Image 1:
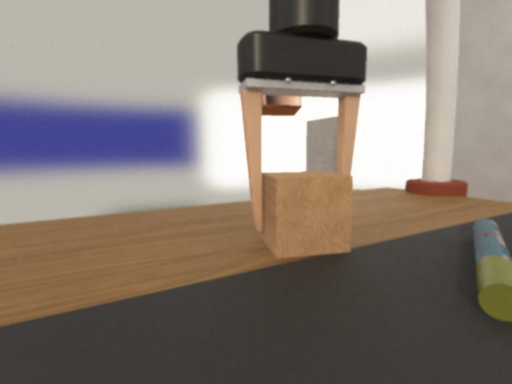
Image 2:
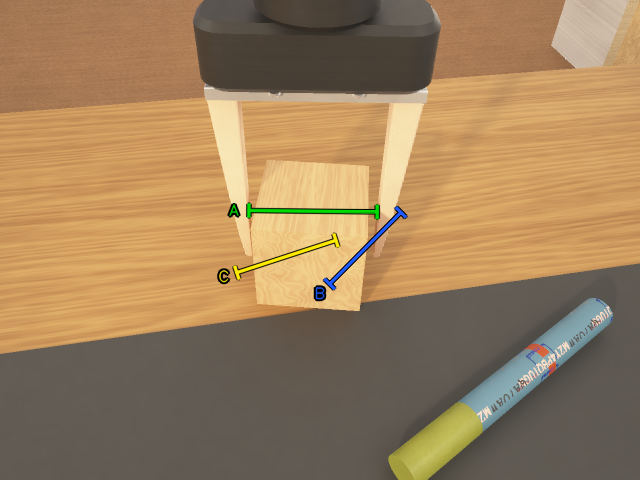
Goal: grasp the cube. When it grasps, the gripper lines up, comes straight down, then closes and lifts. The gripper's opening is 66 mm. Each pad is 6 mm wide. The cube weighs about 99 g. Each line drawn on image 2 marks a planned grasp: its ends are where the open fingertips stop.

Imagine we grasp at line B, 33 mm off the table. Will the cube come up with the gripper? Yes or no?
No
